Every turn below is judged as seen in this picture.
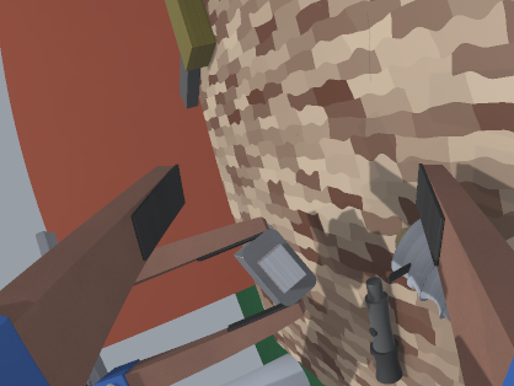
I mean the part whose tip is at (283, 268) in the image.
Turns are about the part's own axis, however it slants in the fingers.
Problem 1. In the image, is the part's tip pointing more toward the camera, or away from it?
toward
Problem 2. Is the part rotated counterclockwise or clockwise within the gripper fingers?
counterclockwise
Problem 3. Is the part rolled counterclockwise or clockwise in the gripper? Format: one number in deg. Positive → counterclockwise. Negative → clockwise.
17
